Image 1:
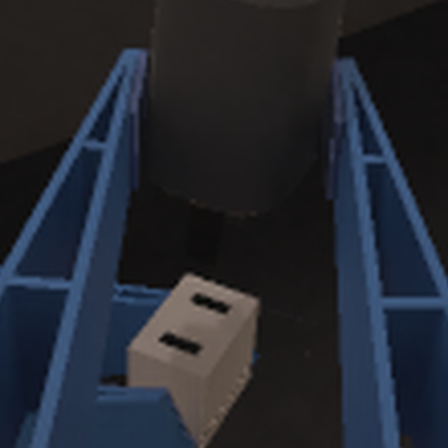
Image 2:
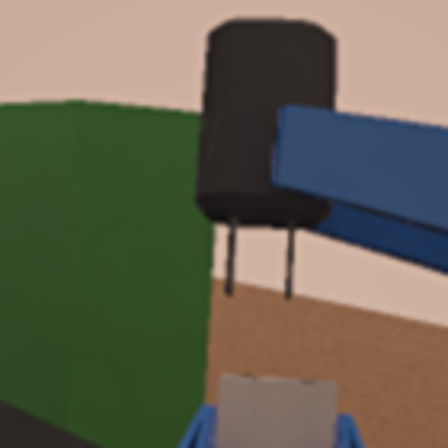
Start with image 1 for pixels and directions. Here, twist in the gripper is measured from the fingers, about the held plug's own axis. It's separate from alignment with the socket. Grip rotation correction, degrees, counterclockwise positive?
+24°
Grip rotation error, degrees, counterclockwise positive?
-24°
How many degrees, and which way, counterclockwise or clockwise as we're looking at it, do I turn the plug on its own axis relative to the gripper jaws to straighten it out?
24 degrees counterclockwise
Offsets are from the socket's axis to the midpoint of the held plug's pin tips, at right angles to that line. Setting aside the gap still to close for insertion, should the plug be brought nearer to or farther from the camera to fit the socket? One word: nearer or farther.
nearer
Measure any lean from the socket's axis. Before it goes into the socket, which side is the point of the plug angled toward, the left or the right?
It's angled toward the left.
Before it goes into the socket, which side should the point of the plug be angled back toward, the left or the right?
It should be angled back toward the right.
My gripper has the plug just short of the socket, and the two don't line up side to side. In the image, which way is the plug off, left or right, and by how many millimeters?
Right, 2.7 mm
